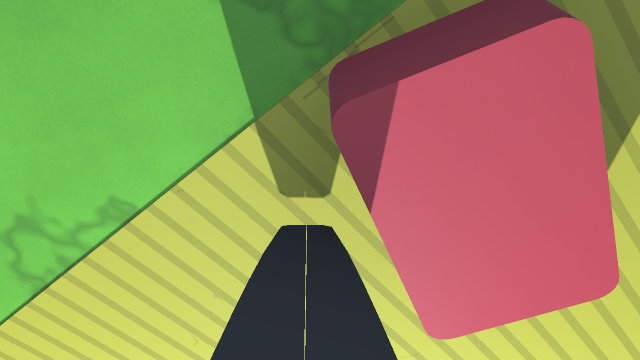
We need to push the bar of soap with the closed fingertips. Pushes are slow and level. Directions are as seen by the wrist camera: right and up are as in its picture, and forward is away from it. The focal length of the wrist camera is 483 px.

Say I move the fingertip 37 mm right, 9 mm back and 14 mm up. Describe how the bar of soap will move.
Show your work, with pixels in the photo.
The push goes from (306, 229) to (429, 186).
In the photo, it goes mostly right.
The center of mass is at (477, 185). Projected to the push's height, it's at (470, 171).
The push's line passes through the center of mass.
Pushing right, through the center of mass, slides it with almost no turn.
Answer: It slides along with almost no turn.

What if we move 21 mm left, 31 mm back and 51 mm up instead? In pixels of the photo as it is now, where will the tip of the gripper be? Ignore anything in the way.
(221, 40)

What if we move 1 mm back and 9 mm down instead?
(306, 257)
